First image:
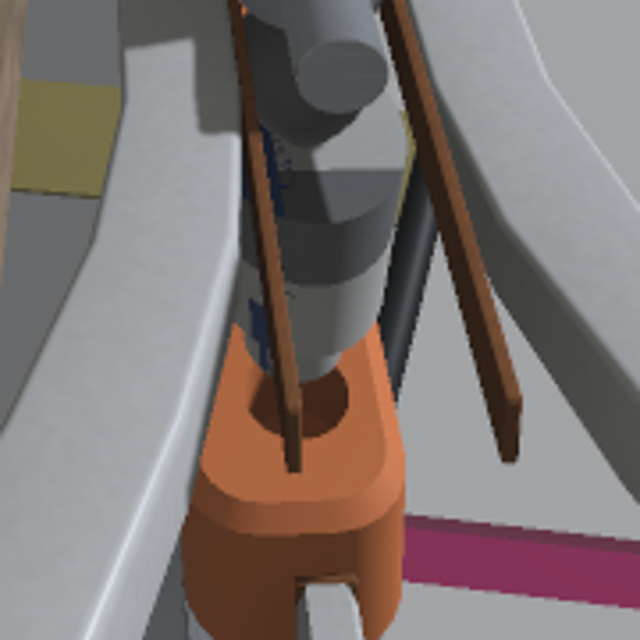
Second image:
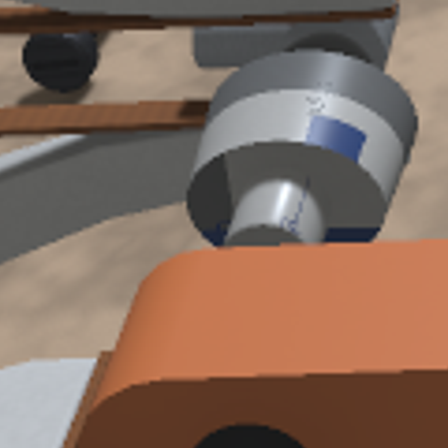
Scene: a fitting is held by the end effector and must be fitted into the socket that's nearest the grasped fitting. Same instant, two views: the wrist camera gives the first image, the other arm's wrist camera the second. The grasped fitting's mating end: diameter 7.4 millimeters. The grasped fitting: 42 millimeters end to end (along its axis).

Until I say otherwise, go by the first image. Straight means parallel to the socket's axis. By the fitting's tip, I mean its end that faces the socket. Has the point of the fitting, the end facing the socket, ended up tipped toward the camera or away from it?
Toward the camera
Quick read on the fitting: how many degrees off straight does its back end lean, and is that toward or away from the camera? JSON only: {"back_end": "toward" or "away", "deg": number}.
{"back_end": "away", "deg": 3}
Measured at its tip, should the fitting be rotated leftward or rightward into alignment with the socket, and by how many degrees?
Rightward, 2°
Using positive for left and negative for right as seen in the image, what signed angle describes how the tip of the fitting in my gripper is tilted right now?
2°
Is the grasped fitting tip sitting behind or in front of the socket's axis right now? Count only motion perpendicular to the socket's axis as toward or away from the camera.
in front
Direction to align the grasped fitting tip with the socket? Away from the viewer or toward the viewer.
away
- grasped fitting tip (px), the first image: x=293, y=343
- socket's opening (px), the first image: x=295, y=392
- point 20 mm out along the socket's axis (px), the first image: x=295, y=205
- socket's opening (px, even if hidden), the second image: x=289, y=325
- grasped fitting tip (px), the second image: x=267, y=262
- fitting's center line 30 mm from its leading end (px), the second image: x=330, y=68
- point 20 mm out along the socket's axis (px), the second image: x=324, y=180
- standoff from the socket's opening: 9.2 mm
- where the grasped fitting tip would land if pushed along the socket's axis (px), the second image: x=247, y=333
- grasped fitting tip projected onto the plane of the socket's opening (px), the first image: x=293, y=427
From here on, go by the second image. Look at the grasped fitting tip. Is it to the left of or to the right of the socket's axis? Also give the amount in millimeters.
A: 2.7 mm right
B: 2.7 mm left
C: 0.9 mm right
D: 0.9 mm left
B
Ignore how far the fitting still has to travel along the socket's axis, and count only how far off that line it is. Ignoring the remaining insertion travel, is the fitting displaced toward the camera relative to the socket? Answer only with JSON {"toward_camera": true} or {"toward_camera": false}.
{"toward_camera": false}
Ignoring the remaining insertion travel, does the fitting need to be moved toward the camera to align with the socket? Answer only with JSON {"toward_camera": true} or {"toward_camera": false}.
{"toward_camera": true}
